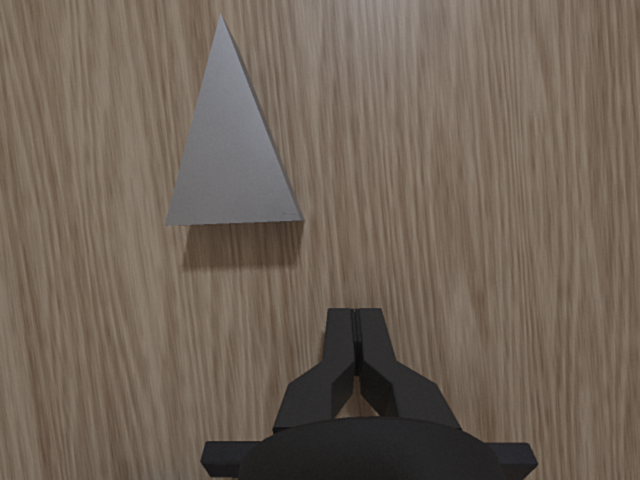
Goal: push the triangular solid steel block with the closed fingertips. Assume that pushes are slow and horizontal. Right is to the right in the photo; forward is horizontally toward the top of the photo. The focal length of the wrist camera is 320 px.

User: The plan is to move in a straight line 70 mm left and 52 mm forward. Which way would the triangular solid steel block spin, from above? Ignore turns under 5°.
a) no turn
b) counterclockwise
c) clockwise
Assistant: c

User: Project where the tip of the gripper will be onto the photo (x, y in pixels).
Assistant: (184, 203)

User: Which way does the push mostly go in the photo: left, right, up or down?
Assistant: left

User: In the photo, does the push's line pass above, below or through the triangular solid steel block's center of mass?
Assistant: Below it

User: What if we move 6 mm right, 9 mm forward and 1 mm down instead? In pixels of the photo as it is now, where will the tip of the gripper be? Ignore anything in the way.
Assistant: (367, 304)

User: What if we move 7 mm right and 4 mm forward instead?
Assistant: (369, 317)

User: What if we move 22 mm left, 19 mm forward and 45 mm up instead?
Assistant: (288, 311)

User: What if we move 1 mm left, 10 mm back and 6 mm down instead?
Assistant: (350, 344)

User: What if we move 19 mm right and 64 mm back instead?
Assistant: (397, 473)

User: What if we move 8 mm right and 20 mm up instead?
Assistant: (379, 345)
